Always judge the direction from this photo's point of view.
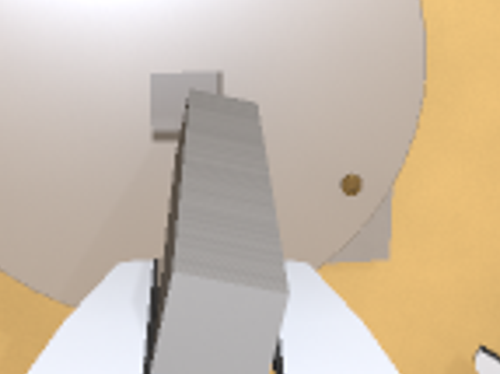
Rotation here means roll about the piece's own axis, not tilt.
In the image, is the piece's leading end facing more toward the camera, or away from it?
away
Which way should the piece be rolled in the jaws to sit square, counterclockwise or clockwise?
counterclockwise
